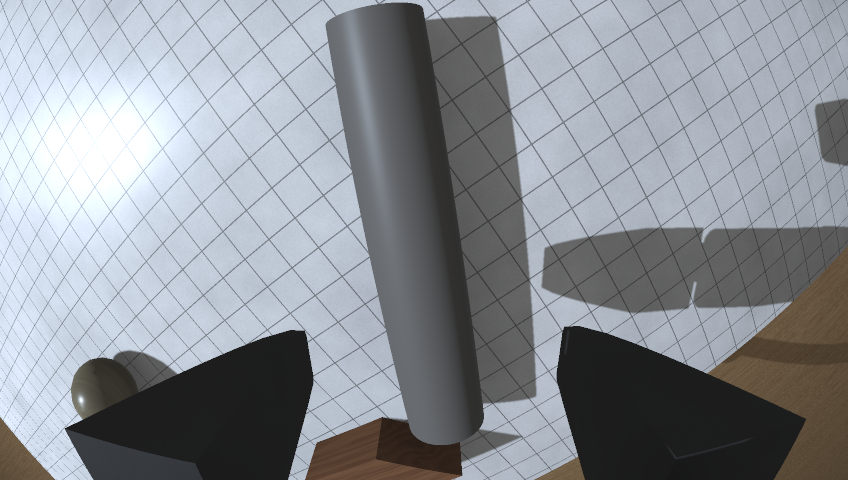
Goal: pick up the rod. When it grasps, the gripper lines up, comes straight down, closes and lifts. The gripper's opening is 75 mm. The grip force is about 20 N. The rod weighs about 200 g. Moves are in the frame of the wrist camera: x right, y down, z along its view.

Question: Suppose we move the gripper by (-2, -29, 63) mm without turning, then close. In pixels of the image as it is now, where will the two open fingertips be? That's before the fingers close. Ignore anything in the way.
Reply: (341, 253) and (512, 251)

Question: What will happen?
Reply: It's held firmly, and lifts cleanly.

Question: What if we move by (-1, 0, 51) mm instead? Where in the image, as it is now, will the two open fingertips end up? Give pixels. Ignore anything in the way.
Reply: (340, 323) and (520, 321)

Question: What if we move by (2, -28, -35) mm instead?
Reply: (270, 274) and (619, 268)
